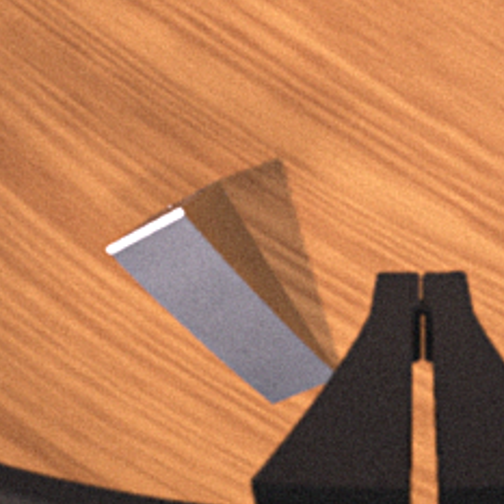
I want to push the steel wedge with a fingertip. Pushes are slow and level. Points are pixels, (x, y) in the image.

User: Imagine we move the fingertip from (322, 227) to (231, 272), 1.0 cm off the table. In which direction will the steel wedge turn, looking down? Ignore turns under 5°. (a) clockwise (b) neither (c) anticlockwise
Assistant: b
